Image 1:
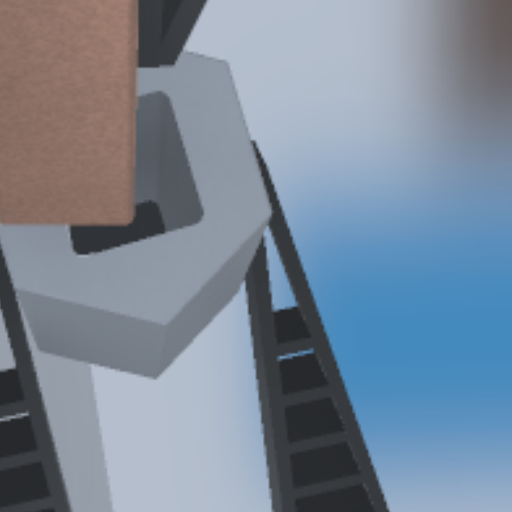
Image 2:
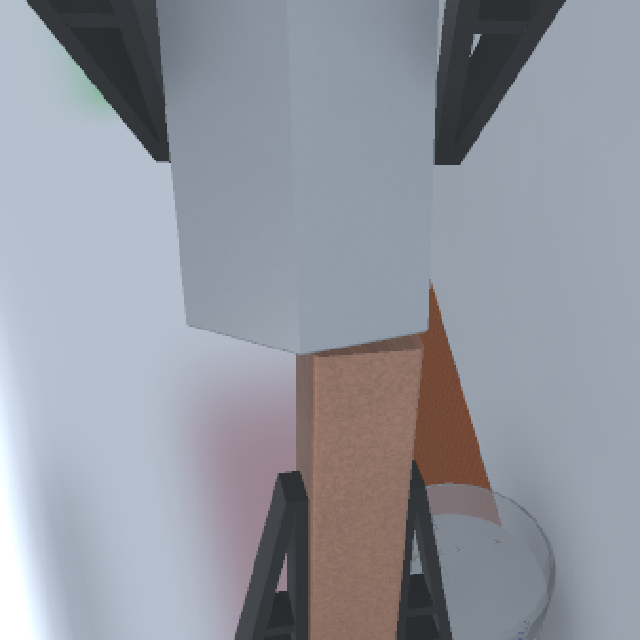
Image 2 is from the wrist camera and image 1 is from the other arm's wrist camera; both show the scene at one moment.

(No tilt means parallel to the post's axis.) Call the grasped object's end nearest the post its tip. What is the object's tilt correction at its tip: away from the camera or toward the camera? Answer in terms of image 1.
The tip needs 11° away from the camera.
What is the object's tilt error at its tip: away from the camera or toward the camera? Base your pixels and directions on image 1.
The tip is off by 11° toward the camera.
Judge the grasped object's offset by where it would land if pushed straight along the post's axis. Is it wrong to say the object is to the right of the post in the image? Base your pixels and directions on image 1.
No
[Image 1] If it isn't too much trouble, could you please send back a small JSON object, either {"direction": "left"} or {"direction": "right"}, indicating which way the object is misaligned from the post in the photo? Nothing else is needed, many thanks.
{"direction": "right"}
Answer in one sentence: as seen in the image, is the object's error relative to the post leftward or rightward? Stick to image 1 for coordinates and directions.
Its error is rightward.
